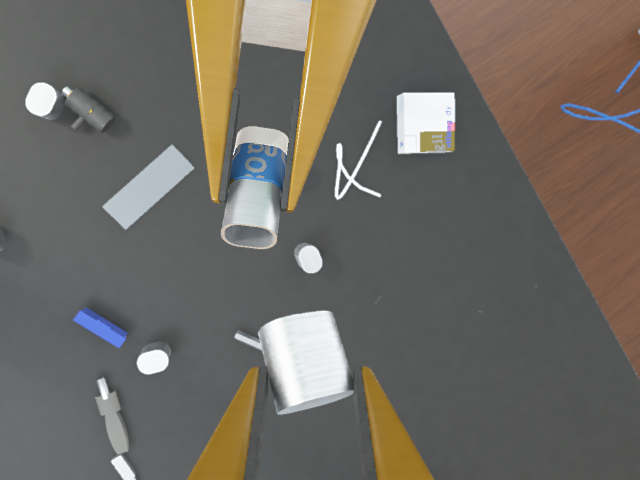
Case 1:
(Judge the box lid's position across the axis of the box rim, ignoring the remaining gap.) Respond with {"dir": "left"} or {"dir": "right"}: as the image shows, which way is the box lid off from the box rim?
{"dir": "right"}
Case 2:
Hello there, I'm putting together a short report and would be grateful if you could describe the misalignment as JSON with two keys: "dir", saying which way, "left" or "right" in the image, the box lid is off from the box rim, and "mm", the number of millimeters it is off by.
{"dir": "right", "mm": 17}
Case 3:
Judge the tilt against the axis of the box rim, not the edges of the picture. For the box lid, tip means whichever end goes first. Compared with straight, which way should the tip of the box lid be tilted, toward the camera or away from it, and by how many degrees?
Away from the camera, 9°
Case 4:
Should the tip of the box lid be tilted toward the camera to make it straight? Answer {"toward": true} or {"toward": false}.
{"toward": false}
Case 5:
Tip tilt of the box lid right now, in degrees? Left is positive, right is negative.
+19°
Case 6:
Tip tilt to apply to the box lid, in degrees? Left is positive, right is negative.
-19°
